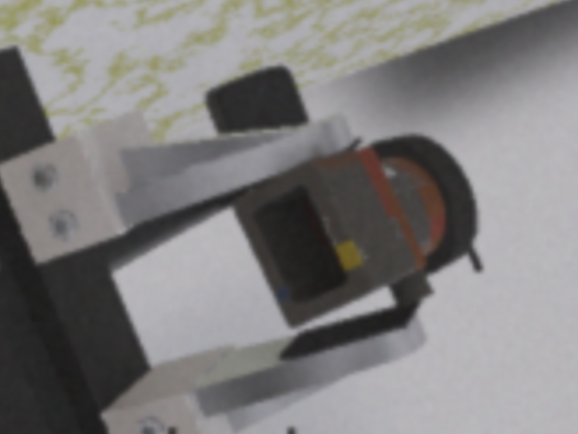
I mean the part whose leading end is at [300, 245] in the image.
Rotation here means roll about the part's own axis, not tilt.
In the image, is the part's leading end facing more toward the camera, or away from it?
toward

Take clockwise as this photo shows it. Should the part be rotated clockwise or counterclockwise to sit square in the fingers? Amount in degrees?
9° clockwise

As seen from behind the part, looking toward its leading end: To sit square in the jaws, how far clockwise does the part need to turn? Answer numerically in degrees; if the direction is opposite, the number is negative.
-9
